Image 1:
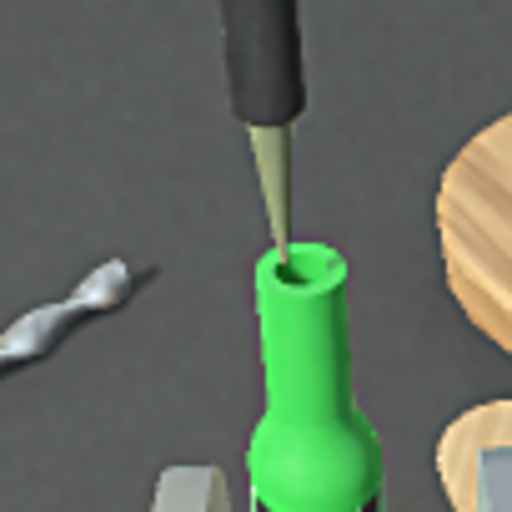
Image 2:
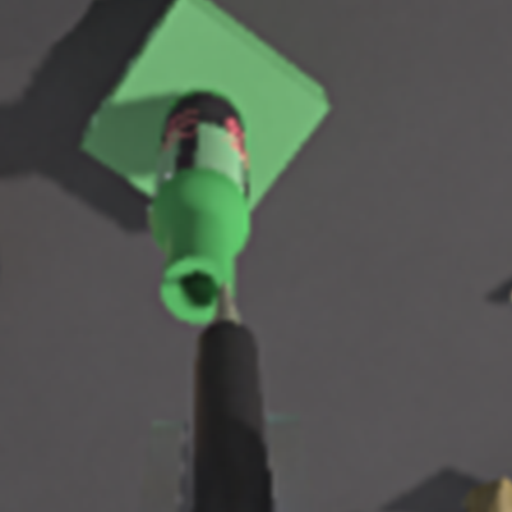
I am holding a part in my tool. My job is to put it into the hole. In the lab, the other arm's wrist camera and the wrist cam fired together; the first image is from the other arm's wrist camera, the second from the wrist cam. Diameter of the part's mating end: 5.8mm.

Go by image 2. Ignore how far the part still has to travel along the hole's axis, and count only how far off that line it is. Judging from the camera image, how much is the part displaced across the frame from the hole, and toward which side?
4 mm toward the right
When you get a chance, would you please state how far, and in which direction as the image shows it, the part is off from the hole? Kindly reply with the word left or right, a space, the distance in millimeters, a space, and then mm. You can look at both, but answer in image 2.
right 4 mm
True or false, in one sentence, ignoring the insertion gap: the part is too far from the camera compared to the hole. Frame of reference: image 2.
False, it is not too far from the camera.
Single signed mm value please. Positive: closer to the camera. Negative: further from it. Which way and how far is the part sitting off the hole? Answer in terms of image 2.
3
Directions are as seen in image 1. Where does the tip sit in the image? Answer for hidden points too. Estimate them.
(284, 260)
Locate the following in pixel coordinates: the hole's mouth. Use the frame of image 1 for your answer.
(300, 269)
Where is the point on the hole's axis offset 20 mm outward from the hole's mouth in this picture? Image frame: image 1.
(290, 140)
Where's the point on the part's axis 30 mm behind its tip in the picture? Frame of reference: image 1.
(263, 51)
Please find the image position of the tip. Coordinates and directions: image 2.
(223, 284)
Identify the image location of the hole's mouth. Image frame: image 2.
(197, 290)
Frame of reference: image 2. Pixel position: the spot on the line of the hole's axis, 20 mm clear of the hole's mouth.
(195, 341)
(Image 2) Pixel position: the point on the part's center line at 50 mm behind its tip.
(229, 446)
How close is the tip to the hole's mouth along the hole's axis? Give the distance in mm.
5 mm
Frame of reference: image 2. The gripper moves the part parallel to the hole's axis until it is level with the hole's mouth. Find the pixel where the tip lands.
(223, 272)
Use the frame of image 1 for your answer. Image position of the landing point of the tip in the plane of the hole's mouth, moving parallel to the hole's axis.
(287, 294)
